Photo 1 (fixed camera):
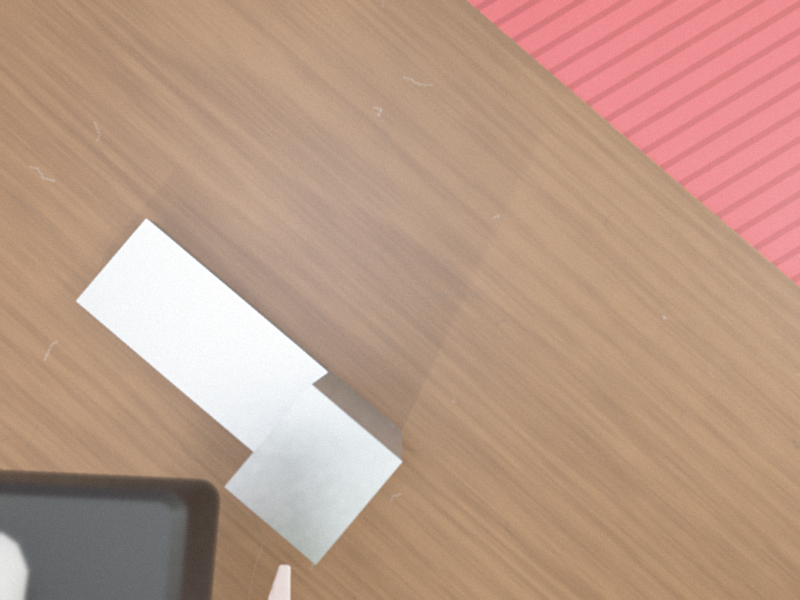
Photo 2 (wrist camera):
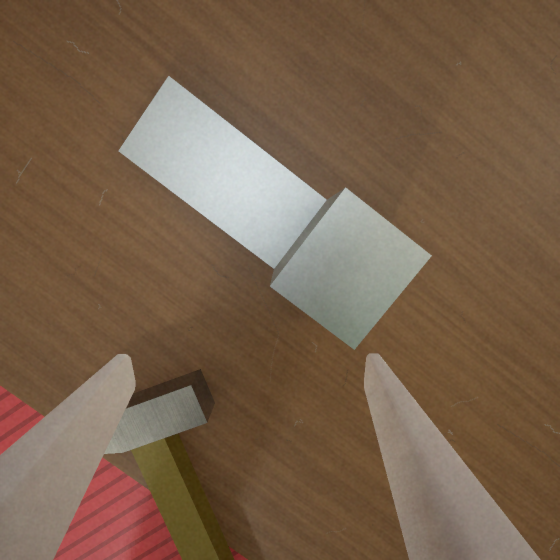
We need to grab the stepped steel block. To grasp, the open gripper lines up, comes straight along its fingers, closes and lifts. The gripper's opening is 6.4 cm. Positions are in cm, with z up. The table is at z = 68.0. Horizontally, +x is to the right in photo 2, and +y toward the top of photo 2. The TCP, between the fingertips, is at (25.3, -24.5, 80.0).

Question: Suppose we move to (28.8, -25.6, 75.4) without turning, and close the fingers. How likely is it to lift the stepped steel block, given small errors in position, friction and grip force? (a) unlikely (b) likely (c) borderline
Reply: a
